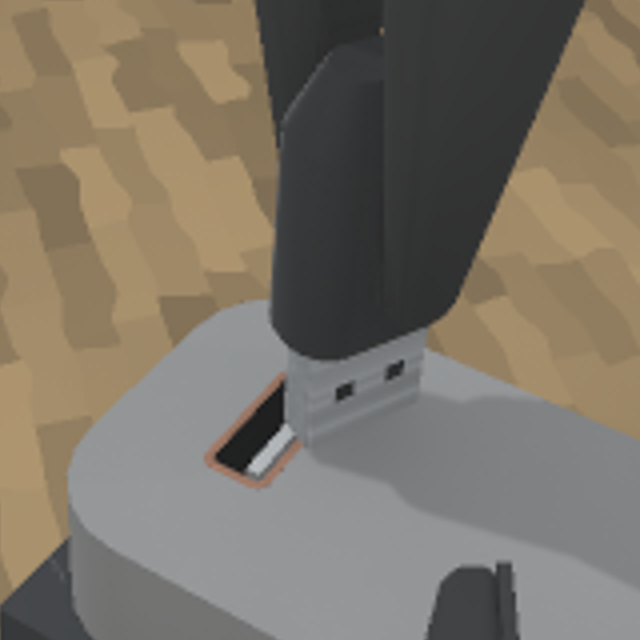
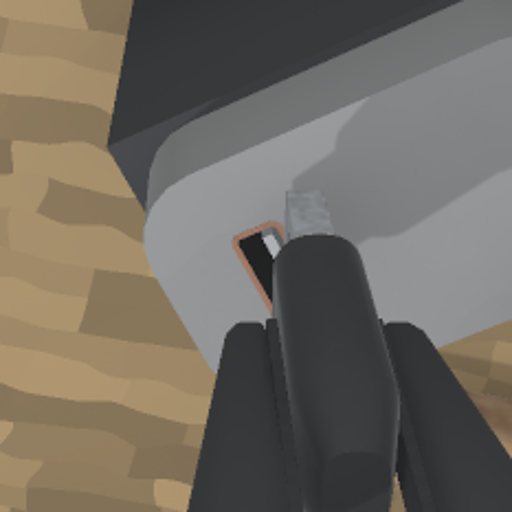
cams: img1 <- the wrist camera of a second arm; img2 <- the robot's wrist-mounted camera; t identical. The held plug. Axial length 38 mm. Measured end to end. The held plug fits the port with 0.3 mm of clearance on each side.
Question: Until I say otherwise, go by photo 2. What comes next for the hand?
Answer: Roll the held plug 27° counterclockwise, as seen from its tail end. Move the held plug 4 mm left and 6 mm to the far side. Then guide it straight in.

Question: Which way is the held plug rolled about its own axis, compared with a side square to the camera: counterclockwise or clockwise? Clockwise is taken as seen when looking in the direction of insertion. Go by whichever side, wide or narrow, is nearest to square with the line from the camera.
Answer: clockwise
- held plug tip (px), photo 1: (350, 411)
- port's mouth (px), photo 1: (274, 427)
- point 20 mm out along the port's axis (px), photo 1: (283, 251)
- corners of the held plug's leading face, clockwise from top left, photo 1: (281, 419), (391, 373), (418, 403), (307, 452)
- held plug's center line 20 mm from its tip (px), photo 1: (369, 238)
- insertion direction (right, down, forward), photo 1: [-0.09, 0.88, 0.47]
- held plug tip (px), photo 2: (303, 233)
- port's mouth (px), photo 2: (278, 273)
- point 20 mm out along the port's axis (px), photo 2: (290, 394)
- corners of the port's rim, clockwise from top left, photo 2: (236, 241), (274, 224), (319, 305), (281, 320)
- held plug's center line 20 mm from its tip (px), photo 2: (325, 349)
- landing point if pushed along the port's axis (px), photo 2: (302, 227)
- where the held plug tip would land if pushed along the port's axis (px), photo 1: (350, 420)

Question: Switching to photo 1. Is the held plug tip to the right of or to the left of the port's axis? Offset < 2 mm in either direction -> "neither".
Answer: right

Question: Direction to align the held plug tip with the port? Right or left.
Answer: left
